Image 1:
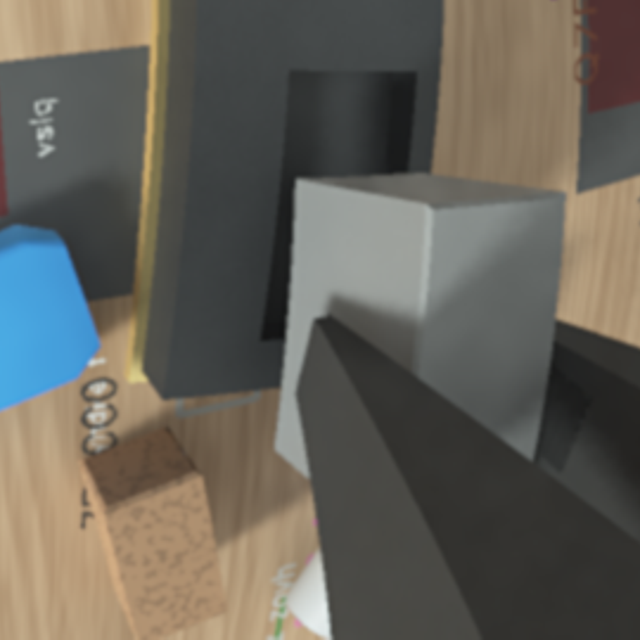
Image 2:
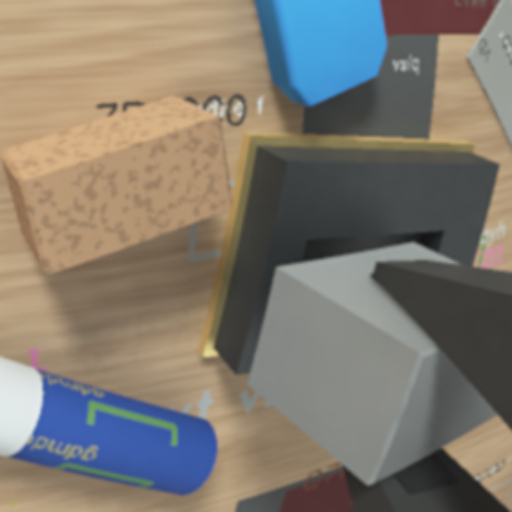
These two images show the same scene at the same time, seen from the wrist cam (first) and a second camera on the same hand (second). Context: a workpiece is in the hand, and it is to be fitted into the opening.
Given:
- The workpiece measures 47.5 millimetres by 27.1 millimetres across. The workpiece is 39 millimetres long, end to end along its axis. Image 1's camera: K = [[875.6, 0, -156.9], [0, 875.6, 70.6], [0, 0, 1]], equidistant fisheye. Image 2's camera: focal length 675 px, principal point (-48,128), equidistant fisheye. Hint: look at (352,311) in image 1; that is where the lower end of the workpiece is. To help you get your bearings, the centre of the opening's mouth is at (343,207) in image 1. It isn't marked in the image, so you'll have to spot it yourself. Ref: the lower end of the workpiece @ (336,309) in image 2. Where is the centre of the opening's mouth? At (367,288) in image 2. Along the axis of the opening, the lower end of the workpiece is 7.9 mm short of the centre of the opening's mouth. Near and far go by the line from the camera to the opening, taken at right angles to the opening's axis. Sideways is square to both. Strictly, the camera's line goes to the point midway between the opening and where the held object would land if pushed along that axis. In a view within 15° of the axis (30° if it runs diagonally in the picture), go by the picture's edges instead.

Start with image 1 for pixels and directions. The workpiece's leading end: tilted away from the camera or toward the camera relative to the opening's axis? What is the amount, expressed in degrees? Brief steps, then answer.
Leading end at (352,311)
30 mm back along its center line: (451,355)
If it were straight, that would be at (450,381)
The difference has a component of 11.7 px toward the camera
At about 4.25 px/mm, that's 11.7 / 4.25 = 2.8 mm
Its rear end leans asin(2.8 / 30) = 5° that way, so its leading end points away from the camera
=> away, 5°

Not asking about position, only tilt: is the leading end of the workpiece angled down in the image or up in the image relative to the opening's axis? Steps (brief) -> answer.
Leading end at (352,311)
30 mm back along its center line: (451,355)
If it were straight, that would be at (450,381)
The difference has a component of 22.8 px up in the image
At about 6.92 px/mm, that's 22.8 / 6.92 = 3.3 mm
Its rear end leans asin(3.3 / 30) = 6° that way, so its leading end points down in the image
=> down

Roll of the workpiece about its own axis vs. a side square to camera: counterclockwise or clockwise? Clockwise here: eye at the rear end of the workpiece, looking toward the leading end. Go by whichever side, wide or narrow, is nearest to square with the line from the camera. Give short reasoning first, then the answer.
Across its leading end, its midline runs from (338,434) to (360,180)
Square to the camera, that would run from (295,431) to (402,189)
So it's rolled about 24° counterclockwise
=> counterclockwise

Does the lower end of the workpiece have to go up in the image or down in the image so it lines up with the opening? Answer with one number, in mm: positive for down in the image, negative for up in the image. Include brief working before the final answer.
Leading end at (352,311), opening at (343,207)
Gap along the axis ≈ 7.9 mm
Pushed straight in, it lands at (330,296)
Its miss has a component of 83.1 px down in the image
Scale that way ≈ 5.59 px/mm
Offset = 83.1 / 5.59 = 14.9 mm
=> -14.9

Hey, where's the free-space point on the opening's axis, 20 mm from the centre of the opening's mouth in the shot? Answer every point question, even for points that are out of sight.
(406,238)

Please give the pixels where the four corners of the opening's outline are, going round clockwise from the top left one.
(288,70), (417,71), (384,326), (259,341)

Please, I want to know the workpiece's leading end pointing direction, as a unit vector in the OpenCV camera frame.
[0.03, 0.03, 1.00]

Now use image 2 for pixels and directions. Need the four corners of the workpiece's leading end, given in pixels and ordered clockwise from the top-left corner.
(275,268), (408,244), (382,340), (248,379)

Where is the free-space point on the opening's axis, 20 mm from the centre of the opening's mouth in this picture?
(419,325)

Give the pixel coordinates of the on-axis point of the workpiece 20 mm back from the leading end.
(399,347)

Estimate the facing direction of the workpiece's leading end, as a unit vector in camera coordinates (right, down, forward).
[-0.26, -0.21, 0.94]

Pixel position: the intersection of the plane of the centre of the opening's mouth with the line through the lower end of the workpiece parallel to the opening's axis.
(317,293)

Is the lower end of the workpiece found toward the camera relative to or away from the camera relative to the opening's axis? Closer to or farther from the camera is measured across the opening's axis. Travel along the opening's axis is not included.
toward

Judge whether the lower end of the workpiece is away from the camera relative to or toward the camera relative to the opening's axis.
toward
